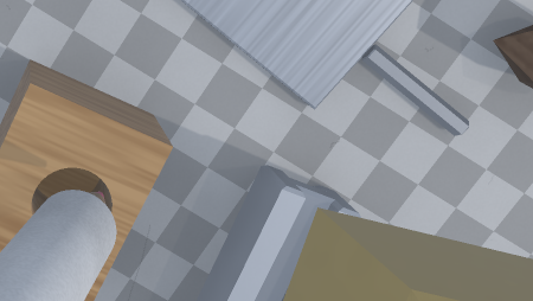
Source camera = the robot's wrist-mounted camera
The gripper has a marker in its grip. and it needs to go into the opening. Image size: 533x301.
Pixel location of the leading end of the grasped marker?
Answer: x=99, y=195

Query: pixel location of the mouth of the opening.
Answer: x=71, y=206

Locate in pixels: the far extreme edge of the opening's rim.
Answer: x=79, y=243

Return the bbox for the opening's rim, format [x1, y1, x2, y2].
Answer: [31, 167, 112, 244]

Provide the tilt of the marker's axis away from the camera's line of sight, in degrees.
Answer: 20

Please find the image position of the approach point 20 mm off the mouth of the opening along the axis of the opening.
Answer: x=75, y=231

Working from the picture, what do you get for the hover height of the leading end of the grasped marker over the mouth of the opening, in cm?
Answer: 0.86

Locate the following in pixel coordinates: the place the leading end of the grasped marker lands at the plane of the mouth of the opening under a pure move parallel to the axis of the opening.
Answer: x=97, y=185

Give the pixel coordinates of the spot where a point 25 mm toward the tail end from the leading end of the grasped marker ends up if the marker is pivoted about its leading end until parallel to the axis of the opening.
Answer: x=107, y=226

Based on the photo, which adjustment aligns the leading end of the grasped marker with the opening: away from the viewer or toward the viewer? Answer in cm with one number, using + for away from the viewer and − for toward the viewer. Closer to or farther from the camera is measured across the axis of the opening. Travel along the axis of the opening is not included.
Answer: +0.44

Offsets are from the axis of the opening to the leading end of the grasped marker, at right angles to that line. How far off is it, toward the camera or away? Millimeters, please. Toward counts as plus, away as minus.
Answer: +4.4 mm

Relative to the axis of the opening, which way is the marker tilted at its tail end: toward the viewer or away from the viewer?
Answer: Toward

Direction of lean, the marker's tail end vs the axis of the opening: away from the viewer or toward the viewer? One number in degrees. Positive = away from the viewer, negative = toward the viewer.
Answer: -3

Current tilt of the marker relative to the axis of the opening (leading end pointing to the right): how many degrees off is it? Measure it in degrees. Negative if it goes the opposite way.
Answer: +15

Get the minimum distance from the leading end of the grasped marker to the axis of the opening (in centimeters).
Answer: 0.89
